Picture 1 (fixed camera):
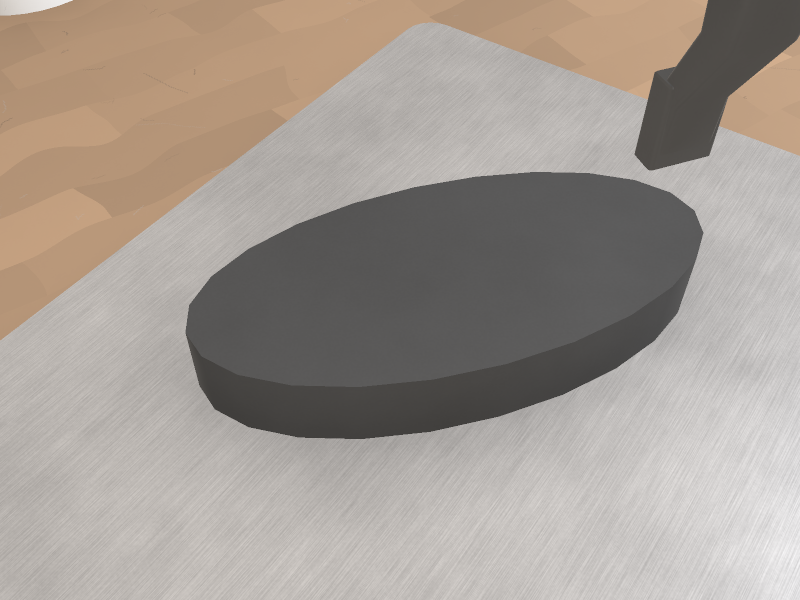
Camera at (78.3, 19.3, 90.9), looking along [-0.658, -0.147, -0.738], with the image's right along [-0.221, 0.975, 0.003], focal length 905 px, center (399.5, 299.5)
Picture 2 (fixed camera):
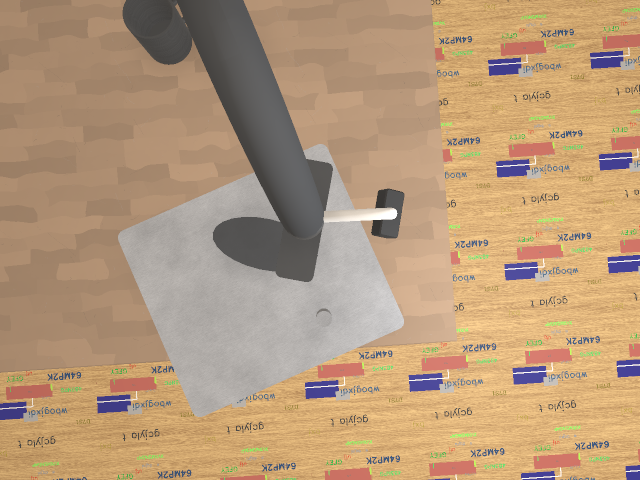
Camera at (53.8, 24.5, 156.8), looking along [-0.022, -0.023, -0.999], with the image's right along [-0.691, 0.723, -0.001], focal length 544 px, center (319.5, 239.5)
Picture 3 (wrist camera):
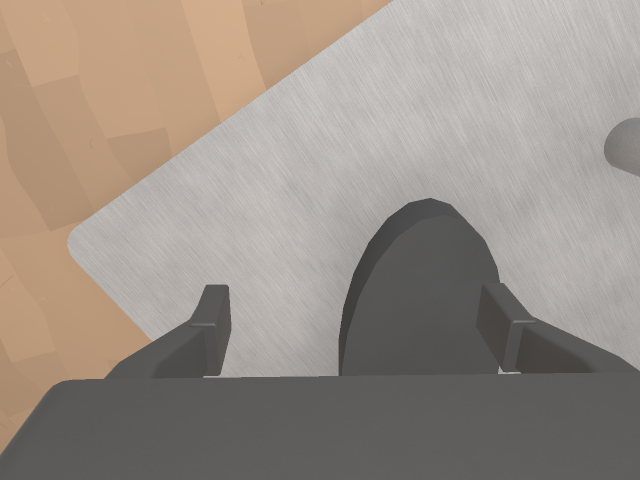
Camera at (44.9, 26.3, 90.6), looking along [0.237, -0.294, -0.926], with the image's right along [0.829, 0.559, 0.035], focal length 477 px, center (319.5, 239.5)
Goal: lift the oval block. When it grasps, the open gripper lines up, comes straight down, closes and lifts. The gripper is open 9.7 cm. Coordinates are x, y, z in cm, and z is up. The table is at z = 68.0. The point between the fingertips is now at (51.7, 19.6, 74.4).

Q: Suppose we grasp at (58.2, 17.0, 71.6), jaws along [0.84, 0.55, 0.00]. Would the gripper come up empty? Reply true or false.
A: true
